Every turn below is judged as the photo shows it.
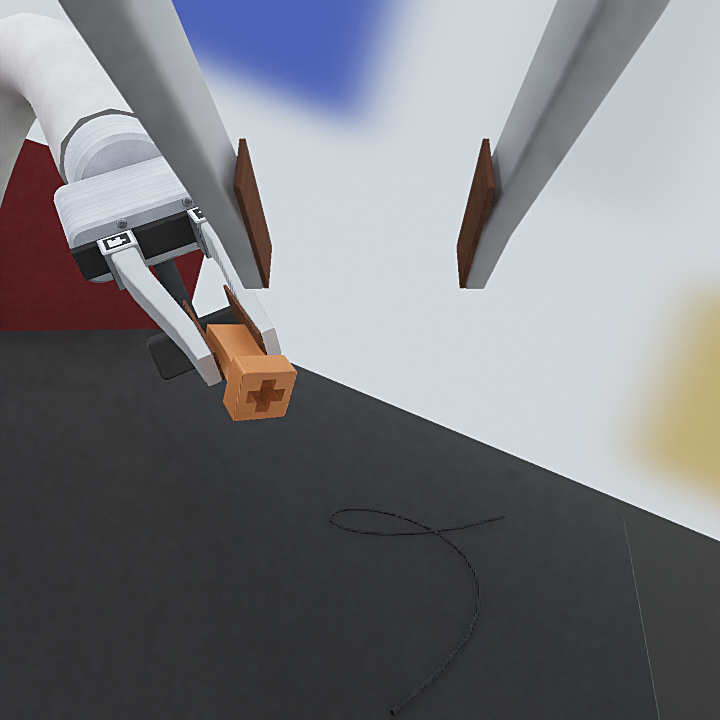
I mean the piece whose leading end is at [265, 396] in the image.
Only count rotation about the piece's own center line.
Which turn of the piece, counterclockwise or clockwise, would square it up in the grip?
counterclockwise

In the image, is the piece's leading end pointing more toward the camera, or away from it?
toward

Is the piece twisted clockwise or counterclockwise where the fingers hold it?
clockwise
